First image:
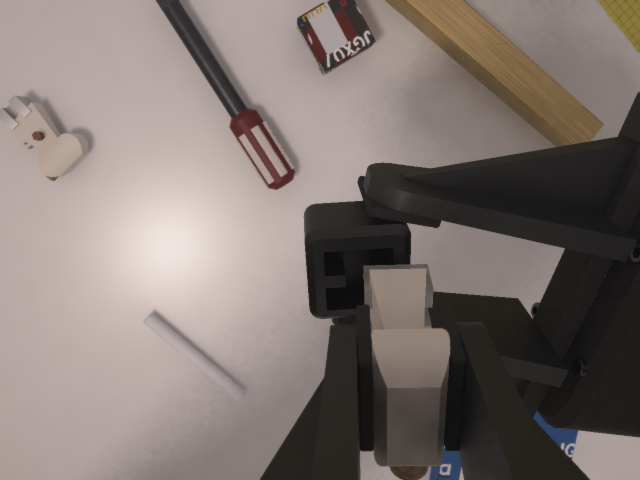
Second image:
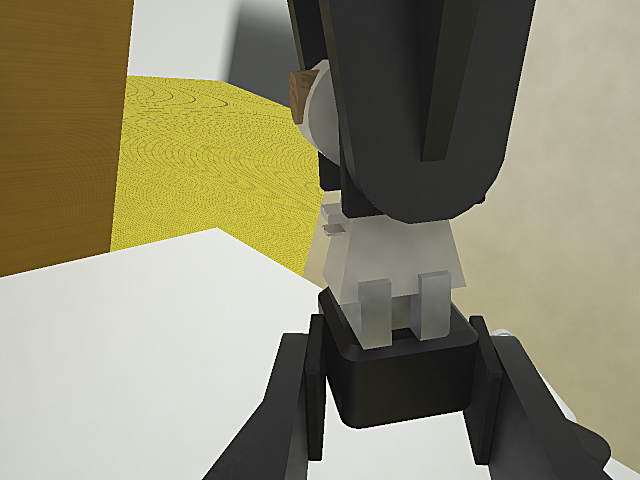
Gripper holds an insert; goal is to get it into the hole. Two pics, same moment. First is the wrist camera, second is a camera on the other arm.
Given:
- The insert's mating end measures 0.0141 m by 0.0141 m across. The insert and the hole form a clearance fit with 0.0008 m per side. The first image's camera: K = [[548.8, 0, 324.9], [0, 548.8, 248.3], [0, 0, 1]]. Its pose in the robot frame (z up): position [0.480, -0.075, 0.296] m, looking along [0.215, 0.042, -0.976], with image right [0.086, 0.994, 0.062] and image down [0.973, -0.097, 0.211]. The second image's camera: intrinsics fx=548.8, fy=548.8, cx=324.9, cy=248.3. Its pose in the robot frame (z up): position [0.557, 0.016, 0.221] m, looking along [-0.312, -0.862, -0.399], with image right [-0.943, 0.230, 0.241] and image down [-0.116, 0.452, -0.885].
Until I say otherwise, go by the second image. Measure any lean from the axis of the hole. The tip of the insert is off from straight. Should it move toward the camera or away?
away
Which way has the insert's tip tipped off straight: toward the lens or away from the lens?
Toward the lens, by 5°.
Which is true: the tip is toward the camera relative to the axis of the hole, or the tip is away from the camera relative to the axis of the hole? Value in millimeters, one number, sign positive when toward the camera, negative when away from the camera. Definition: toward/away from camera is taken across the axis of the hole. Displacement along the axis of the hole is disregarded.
+8.2
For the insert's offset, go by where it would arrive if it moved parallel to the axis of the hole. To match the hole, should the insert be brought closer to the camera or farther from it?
Farther
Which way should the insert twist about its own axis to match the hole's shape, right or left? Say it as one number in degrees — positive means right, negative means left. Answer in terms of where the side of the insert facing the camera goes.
0
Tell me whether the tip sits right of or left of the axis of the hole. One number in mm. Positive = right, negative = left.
+0.5
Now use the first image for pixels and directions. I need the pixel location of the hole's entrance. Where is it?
(359, 280)
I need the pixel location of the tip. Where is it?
(394, 290)
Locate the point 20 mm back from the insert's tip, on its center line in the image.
(401, 345)
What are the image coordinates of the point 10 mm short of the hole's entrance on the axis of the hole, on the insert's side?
(364, 304)
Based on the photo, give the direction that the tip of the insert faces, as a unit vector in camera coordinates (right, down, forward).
[0.04, -0.47, 0.88]
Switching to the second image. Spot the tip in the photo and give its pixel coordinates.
(391, 322)
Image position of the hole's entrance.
(389, 306)
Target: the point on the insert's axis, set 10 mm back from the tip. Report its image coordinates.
(391, 267)
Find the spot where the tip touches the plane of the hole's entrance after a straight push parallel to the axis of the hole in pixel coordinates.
(391, 332)
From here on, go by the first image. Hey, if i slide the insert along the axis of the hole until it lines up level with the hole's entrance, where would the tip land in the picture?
(393, 285)
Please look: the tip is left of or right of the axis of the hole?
right
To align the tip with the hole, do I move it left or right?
left
